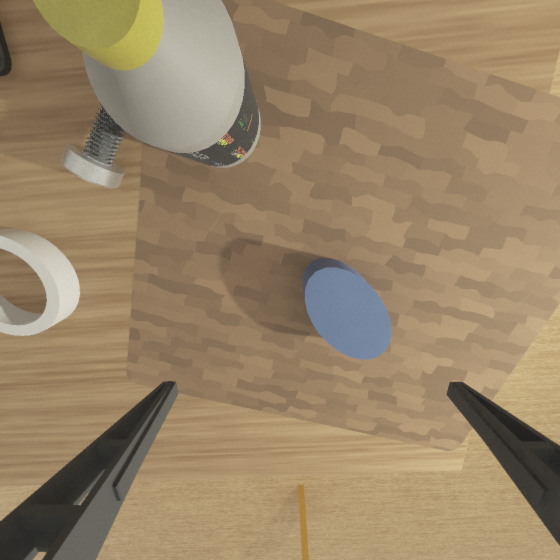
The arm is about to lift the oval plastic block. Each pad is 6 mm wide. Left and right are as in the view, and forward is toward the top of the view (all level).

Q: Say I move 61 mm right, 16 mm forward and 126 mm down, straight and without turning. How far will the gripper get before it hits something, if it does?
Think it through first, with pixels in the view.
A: Path of the gripper's tip: [311, 387] to [370, 261]
Height above the table: 154 mm to 28 mm
Nothing is in the way.
Answer: All the way
